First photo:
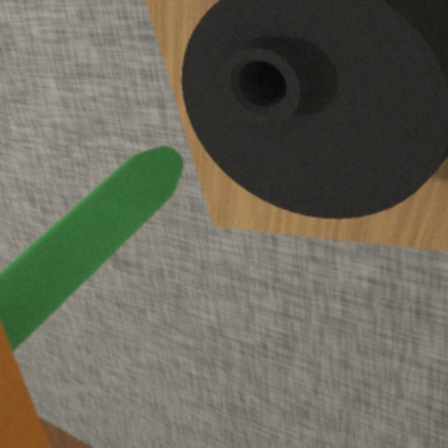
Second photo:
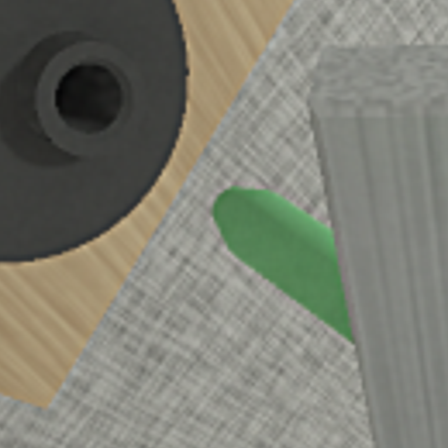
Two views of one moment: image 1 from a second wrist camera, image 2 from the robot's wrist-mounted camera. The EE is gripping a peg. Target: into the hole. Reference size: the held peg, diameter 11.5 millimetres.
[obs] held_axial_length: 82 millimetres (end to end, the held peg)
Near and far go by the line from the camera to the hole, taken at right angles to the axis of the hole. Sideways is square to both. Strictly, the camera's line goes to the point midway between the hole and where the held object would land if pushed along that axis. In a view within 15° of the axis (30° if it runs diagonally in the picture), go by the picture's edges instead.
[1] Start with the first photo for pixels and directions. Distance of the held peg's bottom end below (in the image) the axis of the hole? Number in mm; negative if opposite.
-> -0.4
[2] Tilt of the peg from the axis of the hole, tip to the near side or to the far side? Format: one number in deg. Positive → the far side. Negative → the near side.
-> 2
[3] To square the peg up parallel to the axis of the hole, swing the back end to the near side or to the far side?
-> far side
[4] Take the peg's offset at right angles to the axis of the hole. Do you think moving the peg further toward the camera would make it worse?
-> Yes
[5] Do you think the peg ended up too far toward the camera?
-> Yes
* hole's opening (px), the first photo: (258,86)
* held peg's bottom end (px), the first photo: (168,160)
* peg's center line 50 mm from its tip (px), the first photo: (12,305)
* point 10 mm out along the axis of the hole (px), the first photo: (236,106)
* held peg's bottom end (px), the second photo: (232,208)
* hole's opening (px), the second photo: (93,101)
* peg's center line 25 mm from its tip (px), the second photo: (329,277)
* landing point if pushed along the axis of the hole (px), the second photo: (95,126)
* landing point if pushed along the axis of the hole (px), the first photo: (269,75)
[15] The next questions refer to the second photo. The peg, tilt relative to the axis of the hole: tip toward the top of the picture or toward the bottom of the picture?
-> up
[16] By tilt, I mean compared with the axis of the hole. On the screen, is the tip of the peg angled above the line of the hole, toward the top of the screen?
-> Yes
